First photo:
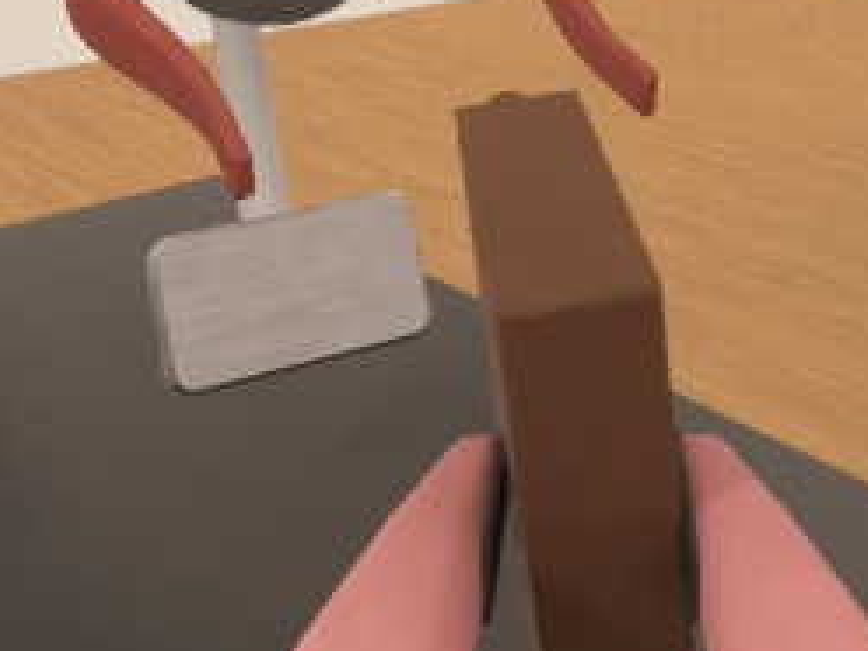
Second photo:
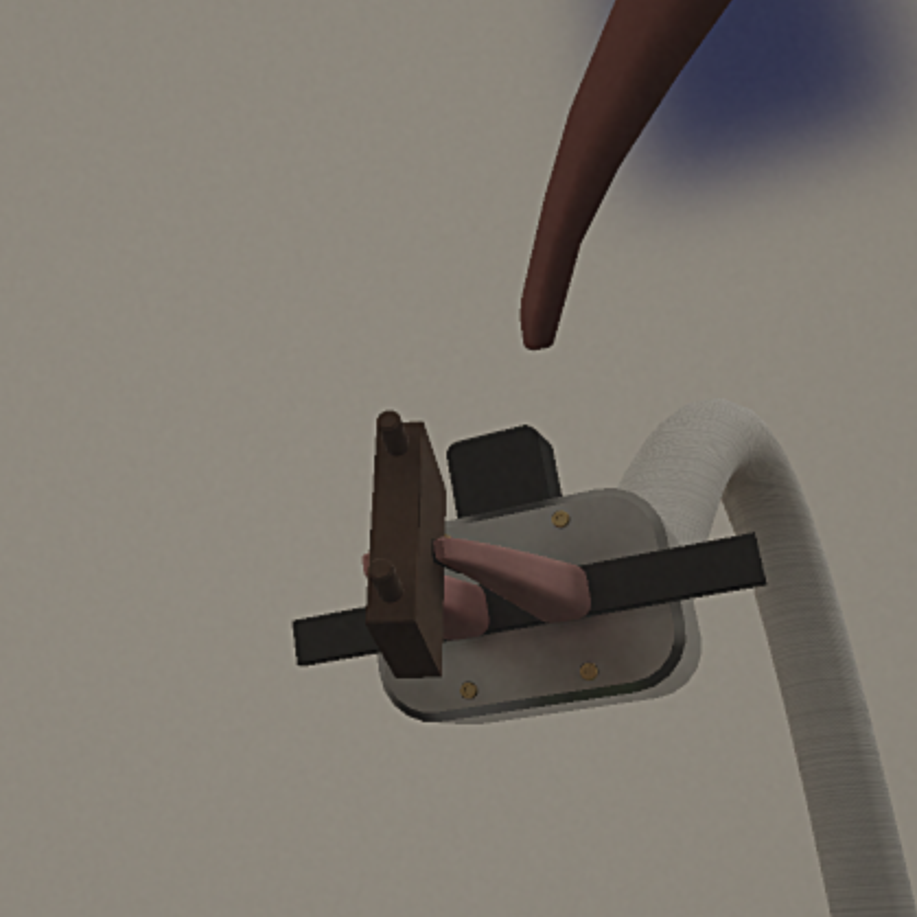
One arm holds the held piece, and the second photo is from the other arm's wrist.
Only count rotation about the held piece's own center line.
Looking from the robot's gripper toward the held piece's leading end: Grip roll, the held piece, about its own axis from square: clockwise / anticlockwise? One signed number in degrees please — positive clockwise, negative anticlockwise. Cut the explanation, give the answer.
-5.3
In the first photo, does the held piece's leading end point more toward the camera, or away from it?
Away
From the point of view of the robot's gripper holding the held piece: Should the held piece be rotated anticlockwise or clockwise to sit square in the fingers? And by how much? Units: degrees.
5.3 degrees clockwise
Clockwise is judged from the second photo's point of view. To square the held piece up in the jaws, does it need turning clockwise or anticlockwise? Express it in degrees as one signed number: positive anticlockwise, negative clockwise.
5.3
